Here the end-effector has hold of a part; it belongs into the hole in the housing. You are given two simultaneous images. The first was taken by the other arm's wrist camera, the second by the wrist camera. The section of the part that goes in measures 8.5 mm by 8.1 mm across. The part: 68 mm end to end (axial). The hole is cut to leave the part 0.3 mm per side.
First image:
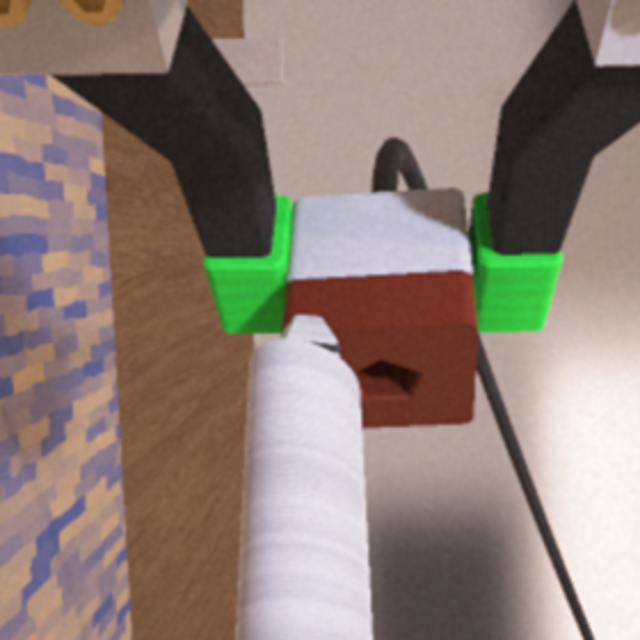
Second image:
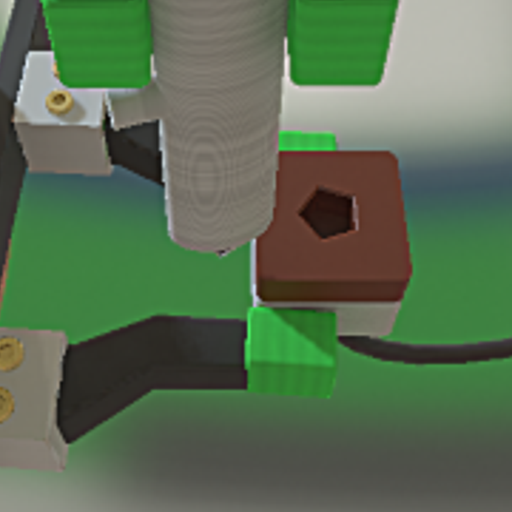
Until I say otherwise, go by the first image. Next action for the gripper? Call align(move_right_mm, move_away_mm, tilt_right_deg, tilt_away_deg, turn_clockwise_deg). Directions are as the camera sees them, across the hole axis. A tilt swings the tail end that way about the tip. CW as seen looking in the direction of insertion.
align(9.6, 16.6, -3, 0, 17)
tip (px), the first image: (306, 326)
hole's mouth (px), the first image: (384, 382)
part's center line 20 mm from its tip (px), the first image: (306, 494)
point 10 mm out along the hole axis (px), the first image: (385, 450)
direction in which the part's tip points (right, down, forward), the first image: [-0.05, -0.81, 0.58]
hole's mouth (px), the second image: (329, 212)
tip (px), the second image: (221, 244)
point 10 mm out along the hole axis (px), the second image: (335, 181)
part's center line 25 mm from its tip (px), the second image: (220, 150)
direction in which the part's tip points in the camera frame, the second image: [0.02, 0.64, 0.77]
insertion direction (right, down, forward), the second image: [0.02, 0.59, 0.80]
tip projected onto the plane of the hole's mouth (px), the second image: (221, 254)
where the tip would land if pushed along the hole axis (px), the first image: (307, 301)
